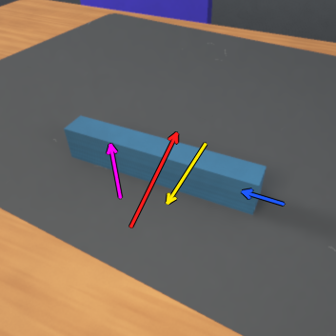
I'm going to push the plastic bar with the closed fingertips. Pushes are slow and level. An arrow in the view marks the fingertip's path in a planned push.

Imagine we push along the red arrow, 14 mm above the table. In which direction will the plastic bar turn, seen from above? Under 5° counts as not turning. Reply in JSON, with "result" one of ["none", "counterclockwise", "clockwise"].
{"result": "counterclockwise"}
